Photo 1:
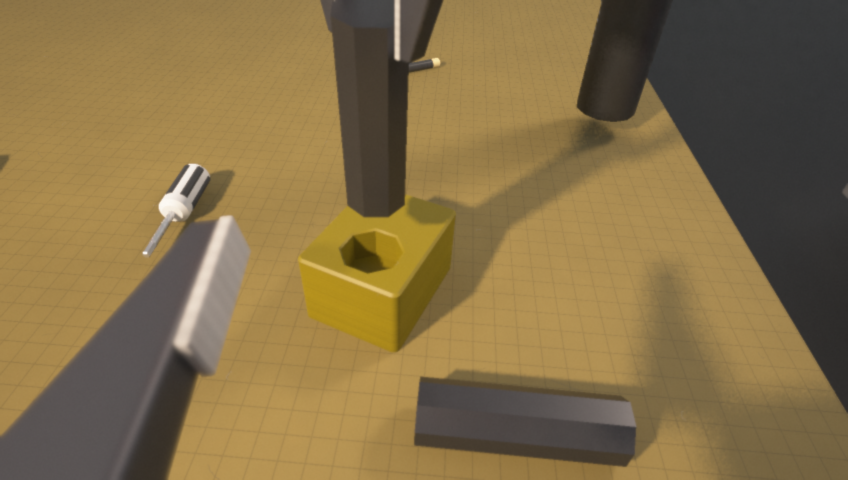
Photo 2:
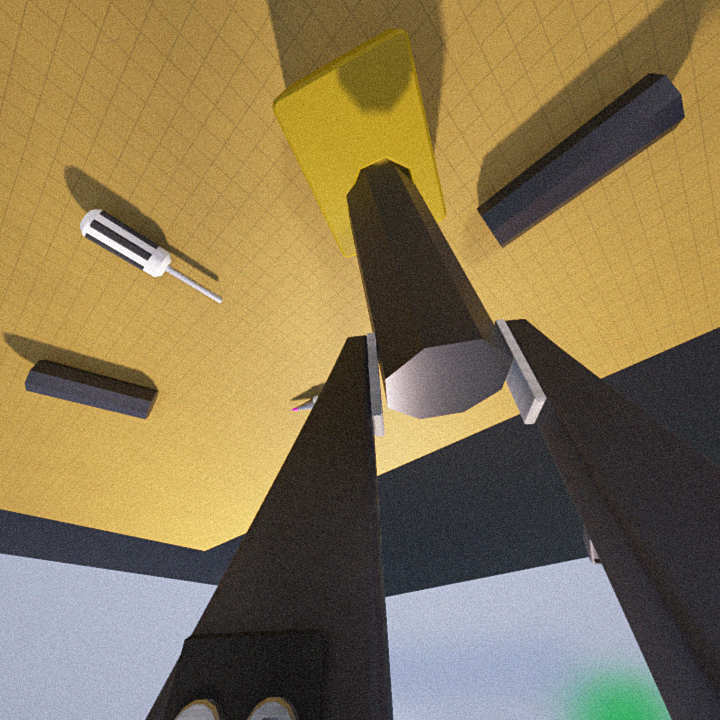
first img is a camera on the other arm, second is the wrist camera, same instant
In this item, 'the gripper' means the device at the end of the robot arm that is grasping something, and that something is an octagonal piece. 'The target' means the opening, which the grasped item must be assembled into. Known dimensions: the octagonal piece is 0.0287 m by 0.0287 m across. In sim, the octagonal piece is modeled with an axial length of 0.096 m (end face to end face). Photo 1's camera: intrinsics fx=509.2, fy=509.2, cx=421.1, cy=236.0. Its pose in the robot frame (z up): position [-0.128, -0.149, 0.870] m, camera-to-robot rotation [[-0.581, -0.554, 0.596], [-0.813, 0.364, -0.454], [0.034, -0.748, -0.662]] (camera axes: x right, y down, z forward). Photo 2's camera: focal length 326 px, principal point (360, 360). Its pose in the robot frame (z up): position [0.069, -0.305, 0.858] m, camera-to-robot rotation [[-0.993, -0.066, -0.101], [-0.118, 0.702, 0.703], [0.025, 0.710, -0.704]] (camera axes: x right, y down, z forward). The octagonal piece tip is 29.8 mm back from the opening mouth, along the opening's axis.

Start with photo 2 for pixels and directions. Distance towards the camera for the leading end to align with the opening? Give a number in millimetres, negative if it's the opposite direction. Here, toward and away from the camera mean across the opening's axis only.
-7.6
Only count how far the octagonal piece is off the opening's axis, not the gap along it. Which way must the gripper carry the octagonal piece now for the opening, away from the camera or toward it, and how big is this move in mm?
Away from the camera, 7.6 mm.
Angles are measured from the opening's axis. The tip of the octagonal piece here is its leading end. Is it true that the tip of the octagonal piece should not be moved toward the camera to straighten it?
Yes
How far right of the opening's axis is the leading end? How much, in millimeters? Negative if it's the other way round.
-1.8
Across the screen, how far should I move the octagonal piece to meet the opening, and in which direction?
1.8 mm to the right
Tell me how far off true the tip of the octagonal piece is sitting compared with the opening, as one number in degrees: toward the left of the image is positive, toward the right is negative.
4°
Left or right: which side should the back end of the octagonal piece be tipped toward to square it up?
Left
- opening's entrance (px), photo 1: (371, 249)
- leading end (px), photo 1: (376, 197)
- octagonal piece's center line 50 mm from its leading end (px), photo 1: (373, 113)
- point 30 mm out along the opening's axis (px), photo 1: (369, 205)
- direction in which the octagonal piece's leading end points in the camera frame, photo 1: [-0.04, 0.67, 0.75]
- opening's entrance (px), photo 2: (383, 196)
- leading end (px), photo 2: (381, 204)
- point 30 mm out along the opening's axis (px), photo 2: (389, 220)
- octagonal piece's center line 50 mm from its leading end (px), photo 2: (406, 272)
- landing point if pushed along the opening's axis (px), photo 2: (377, 181)
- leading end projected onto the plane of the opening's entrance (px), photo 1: (377, 240)
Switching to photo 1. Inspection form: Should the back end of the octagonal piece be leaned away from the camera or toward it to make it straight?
The back end should be leaned 7° away from the camera.
